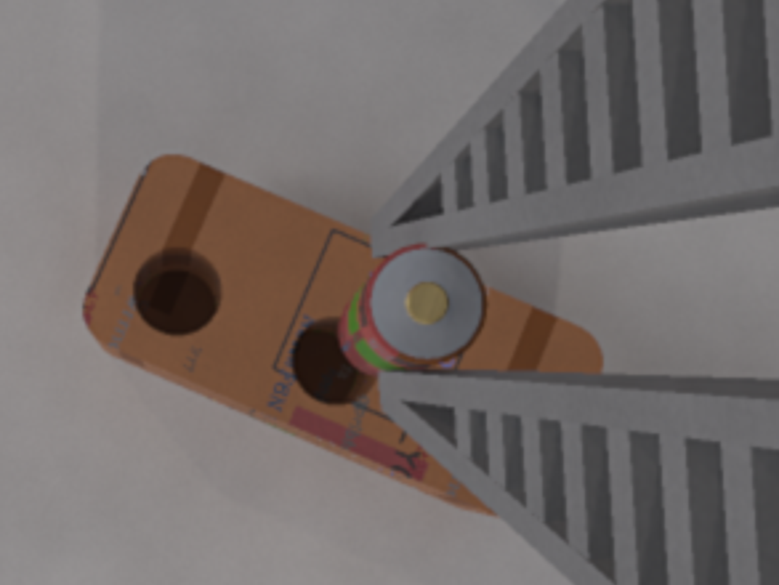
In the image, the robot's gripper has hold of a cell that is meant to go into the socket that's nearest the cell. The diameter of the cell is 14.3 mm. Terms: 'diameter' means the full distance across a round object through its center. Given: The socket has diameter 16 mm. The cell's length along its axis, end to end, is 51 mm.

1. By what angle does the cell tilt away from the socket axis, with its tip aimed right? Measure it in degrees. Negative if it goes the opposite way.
3
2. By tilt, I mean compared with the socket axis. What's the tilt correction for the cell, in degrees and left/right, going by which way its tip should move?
3° left
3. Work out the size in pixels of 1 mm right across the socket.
5.6
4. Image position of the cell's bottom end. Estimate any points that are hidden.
[385, 331]
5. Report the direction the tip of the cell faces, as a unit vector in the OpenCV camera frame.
[0.03, 0.10, 0.99]
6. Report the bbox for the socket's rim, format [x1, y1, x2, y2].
[291, 315, 380, 405]
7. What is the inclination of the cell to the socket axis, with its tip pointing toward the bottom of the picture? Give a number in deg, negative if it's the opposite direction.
-1
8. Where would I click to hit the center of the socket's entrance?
[336, 360]
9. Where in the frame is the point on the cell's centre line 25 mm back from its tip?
[403, 319]
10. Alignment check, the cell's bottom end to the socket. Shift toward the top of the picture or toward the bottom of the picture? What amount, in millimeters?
Down, 2.5 mm
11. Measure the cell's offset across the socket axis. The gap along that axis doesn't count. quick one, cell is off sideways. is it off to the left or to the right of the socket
to the right
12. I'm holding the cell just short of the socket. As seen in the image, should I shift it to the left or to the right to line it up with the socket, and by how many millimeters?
To the left, 3.5 mm
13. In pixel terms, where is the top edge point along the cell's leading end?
[384, 284]
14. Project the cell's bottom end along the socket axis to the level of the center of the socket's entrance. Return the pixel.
[355, 346]
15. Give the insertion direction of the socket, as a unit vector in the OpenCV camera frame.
[-0.02, 0.12, 0.99]
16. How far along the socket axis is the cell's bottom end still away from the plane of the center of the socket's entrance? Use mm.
Can't tell exactly when looking along the axis: roughly 13 to 38 mm. A look from the side would help.
